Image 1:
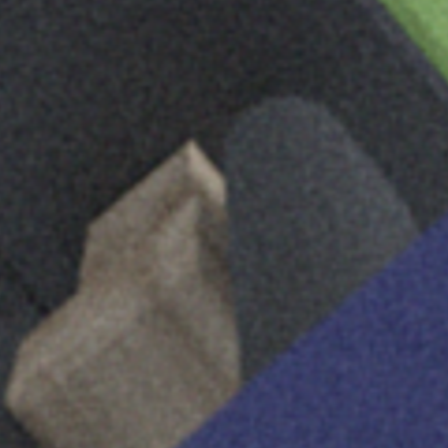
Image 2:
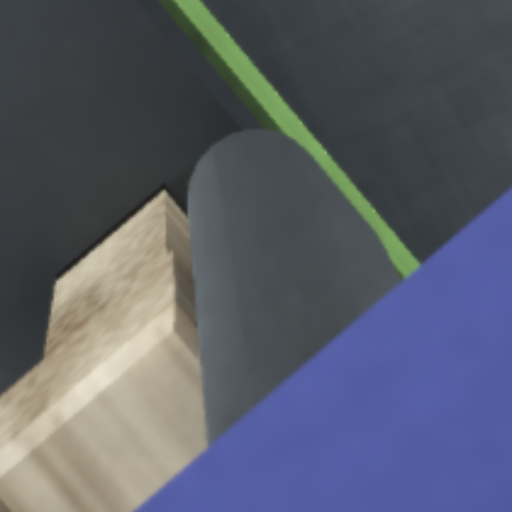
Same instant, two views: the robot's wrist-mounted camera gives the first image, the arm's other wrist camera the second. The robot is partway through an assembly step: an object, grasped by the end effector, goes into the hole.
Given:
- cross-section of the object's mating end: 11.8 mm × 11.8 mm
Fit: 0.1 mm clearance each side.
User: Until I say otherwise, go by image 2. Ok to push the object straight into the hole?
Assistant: Yes. It's lined up and straight, so guide it straight in.
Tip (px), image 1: (182, 234)
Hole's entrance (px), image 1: (182, 228)
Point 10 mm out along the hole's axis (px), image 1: (182, 264)
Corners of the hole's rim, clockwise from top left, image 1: (89, 220), (190, 134), (275, 236), (174, 322)
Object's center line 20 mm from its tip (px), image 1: (182, 313)
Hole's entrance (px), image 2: (155, 284)
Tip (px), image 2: (155, 290)
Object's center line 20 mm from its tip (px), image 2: (156, 378)
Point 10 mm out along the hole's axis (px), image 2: (155, 324)
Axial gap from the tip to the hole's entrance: 2 mm
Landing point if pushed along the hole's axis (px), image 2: (155, 284)
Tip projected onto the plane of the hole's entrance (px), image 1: (182, 228)
